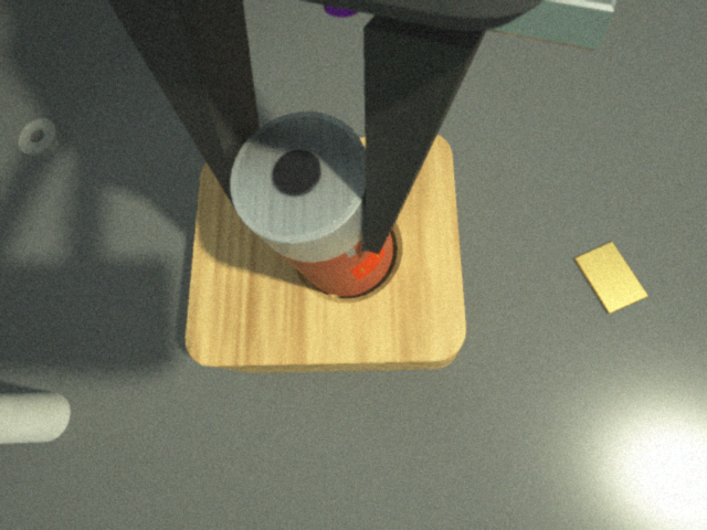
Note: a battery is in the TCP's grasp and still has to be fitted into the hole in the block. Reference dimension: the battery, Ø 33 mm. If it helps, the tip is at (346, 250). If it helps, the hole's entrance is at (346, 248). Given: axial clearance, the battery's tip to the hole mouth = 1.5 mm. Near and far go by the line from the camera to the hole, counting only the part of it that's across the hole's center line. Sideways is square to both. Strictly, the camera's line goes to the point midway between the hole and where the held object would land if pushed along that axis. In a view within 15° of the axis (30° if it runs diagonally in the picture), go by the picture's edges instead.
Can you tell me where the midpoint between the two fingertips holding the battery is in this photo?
(313, 216)

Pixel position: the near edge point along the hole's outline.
(370, 290)

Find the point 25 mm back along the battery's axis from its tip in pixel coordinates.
(331, 226)

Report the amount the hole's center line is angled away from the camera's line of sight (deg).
21

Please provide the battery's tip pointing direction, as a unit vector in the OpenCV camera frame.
[0.17, 0.26, 0.95]

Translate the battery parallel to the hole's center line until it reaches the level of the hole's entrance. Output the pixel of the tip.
(347, 251)

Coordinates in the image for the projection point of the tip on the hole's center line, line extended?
(346, 247)

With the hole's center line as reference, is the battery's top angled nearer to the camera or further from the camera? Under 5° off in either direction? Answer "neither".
neither

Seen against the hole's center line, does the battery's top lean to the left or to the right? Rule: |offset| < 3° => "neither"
neither

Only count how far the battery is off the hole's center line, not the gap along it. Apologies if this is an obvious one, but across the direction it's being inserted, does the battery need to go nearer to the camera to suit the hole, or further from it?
further

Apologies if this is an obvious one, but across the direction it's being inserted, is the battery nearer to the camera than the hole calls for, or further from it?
nearer

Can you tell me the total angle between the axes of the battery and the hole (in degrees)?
1
